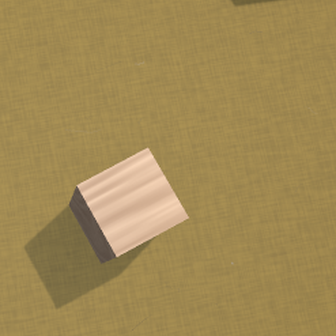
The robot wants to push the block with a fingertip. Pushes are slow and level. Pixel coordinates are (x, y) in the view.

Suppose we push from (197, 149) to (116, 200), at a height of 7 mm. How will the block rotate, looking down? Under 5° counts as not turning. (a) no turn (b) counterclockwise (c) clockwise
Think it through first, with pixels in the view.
In the view, it goes mostly left.
The center of mass is at (122, 210). Projected to the push's height, it's at (116, 216).
The push's line passes above the center of mass.
Pushing left, above the center of mass, turns it counterclockwise.
Answer: b
